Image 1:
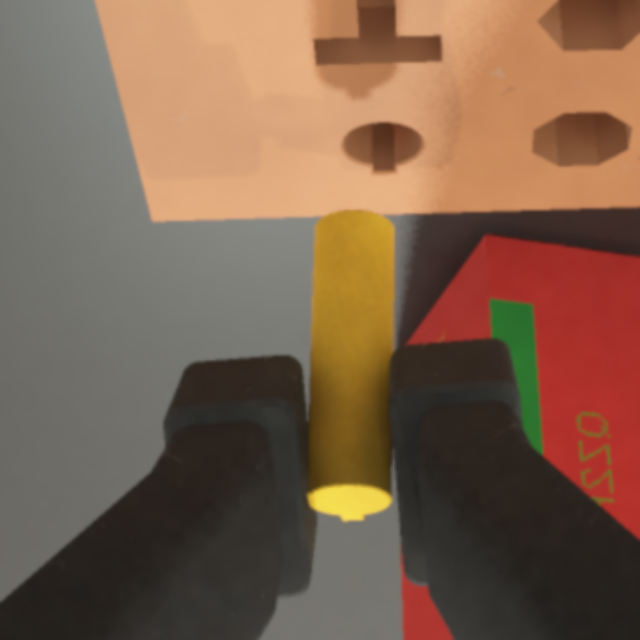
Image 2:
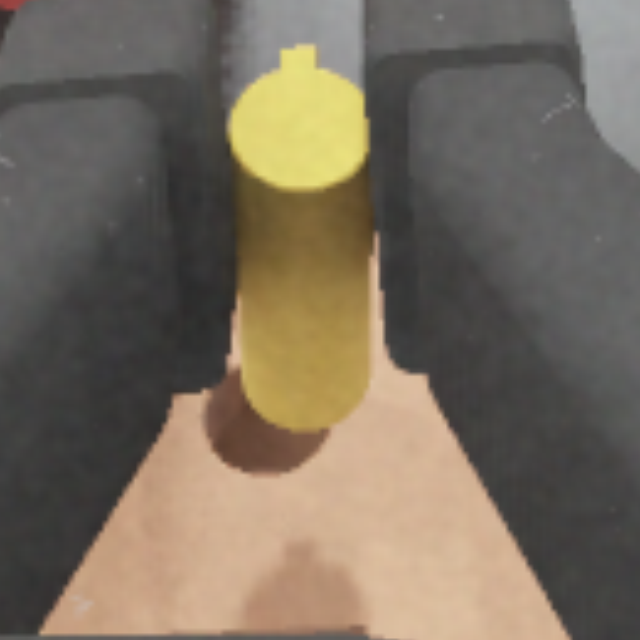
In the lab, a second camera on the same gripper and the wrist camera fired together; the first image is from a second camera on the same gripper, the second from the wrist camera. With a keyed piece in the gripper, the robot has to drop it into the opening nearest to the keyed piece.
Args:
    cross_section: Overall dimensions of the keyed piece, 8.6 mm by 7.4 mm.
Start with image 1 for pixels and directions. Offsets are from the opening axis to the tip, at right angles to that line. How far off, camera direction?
2.4 mm too close to the camera.
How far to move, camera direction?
2.4 mm away from the camera.
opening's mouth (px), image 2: [267, 415]
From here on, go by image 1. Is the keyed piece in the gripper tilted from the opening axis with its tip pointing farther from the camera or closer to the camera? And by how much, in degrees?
1° closer
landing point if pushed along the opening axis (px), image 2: [313, 451]
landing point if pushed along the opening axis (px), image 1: [353, 132]
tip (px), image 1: [354, 228]
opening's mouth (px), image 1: [382, 145]
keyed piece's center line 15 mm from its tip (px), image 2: [304, 243]
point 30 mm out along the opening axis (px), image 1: [390, 429]
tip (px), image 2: [306, 373]
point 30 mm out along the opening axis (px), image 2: [237, 170]
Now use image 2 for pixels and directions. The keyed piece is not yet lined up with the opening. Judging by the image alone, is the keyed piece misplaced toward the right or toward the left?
Toward the right
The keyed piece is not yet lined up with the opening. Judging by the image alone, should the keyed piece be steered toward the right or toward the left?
Toward the left
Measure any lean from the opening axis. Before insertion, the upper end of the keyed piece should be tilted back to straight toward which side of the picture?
Left
